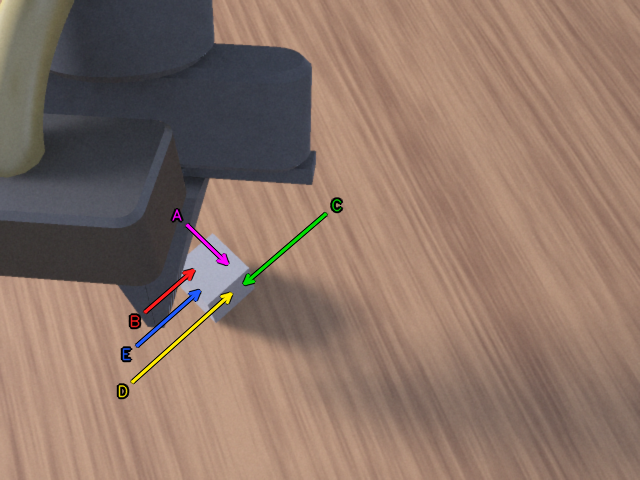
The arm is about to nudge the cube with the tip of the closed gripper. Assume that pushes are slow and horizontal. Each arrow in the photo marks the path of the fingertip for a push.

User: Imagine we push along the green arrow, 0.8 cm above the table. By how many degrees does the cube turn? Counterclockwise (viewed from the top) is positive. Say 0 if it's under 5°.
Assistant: -19
